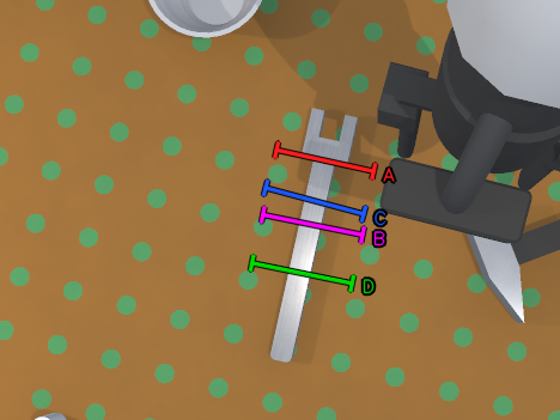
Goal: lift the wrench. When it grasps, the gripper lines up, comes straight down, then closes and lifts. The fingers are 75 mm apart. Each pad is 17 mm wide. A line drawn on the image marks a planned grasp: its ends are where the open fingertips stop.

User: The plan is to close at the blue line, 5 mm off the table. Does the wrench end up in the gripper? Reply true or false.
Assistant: false
